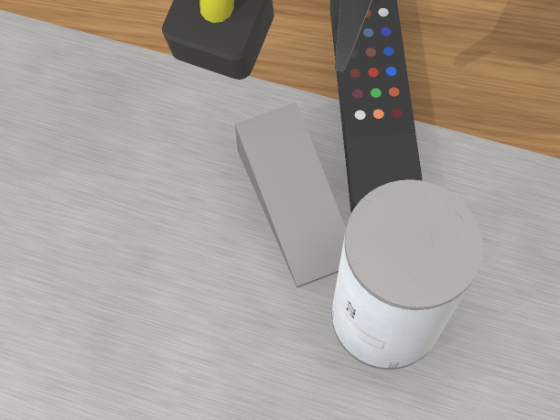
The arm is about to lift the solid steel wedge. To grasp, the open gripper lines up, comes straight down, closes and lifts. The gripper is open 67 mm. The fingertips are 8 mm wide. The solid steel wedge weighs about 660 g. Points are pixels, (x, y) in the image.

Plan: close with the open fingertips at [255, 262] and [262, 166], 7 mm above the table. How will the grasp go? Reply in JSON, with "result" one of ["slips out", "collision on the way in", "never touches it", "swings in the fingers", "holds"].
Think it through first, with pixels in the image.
Way in: a finger hits the solid steel wedge at [257, 141].
Answer: {"result": "collision on the way in"}
